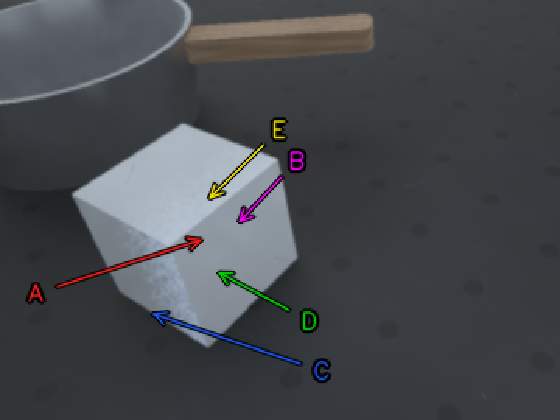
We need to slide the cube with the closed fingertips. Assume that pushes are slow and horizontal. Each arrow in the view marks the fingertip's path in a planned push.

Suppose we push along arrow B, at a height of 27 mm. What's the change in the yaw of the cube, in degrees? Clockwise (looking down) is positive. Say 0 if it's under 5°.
27
